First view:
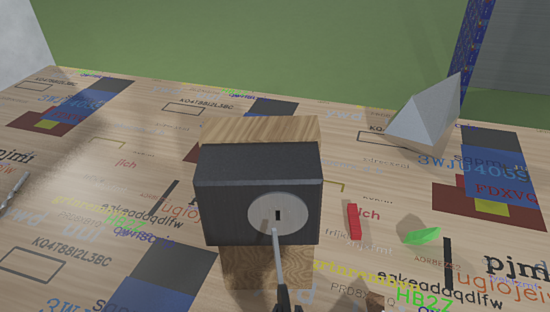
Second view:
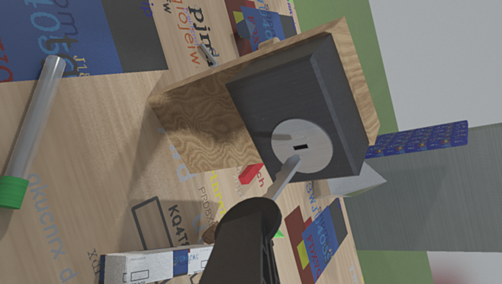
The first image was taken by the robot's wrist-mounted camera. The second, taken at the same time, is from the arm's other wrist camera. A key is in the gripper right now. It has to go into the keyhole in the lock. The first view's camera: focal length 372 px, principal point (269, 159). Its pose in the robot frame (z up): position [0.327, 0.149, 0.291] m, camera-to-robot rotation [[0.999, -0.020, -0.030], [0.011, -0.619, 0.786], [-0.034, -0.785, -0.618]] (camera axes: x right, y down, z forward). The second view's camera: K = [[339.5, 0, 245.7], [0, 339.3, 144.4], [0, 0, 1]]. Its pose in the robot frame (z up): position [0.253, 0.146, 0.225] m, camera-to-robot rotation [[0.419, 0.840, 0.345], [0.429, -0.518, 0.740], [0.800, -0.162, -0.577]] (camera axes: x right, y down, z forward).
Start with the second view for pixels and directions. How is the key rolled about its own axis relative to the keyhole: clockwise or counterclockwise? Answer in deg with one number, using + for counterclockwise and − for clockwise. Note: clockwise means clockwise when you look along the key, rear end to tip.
-3

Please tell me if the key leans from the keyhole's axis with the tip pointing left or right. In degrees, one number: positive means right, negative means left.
5

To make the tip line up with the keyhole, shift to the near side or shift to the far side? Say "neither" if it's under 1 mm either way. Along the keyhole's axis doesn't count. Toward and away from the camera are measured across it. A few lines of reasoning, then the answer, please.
The second view: tip at (298, 156), keyhole at (300, 147)
The first view: tip at (273, 229), keyhole at (277, 215)
Let g be the gap along the axis, d the offset away from the second view's camera, and s the offset to the right in the second view
s ≈ 1.1 mm
In the second view it looks 4.2 mm out along the axis: 0.61 g + 0.79 d = 4.2
In the first view it looks -2.2 mm across the axis (right is positive): 0.7 d + 0.72 s = -2.2
Solving: g = 12.4 mm, d = -4.3 mm
So: Far side

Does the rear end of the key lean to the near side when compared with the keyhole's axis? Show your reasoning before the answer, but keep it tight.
If it were straight, the key would be seen about 39° from end-on
It's seen about 54° from end-on
Its rear end leans 54 - 39 = 15° to the far side, so its tip points to the near side
So: No

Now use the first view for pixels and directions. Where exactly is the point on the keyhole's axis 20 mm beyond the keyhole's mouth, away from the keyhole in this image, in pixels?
(278, 246)

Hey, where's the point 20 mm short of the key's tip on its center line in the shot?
(278, 268)

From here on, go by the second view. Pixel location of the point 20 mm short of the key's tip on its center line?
(276, 186)

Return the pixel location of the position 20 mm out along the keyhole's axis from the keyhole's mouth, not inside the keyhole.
(287, 170)

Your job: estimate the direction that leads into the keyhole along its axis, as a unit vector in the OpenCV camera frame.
[0.43, -0.52, 0.74]

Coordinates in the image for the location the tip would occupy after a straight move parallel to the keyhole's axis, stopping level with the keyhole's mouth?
(306, 142)

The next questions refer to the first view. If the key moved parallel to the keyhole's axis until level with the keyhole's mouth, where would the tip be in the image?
(273, 210)

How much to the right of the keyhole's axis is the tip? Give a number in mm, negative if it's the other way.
-2.2

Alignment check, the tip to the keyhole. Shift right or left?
Right
